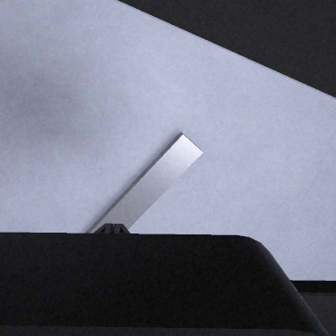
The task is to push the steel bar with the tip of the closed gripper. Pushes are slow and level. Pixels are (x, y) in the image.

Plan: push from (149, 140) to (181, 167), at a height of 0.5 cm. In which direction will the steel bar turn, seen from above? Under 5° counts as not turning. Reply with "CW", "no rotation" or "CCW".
CW
